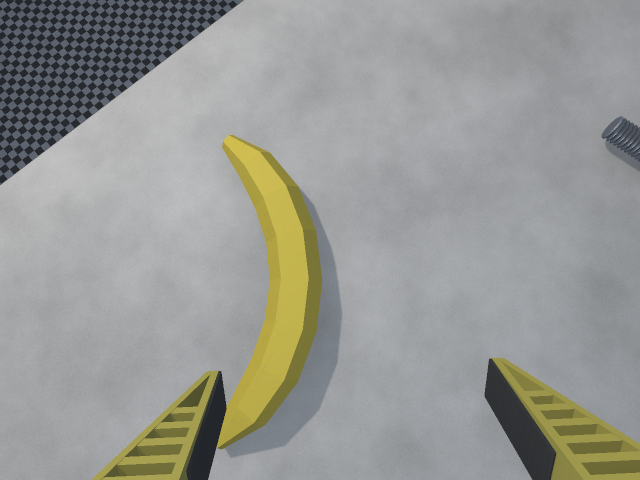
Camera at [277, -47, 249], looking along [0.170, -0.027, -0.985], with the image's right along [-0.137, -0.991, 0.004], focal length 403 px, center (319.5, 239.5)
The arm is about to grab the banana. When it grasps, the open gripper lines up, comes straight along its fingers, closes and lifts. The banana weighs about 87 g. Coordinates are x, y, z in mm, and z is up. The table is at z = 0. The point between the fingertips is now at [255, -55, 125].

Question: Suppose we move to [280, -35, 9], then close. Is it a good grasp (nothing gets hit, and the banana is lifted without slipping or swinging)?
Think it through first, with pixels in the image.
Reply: Open fingertips: [230, 311] and [361, 305]
Their height above the table: 9 mm
Way in: clear.
The fingers overlap it by 23 mm from their tips.
Width at the pads: 32 mm
Once gripped, the pads press on it about 15° from head-on.
Weight: about 87 g
Center of mass: [277, 280]
The pads can hold that.
Answer: Yes.

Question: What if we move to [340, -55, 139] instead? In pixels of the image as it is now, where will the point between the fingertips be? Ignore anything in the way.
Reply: [316, 94]

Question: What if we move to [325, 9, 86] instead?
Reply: [168, 214]

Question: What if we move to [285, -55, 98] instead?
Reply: [336, 286]

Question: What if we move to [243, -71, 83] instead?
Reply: [390, 389]
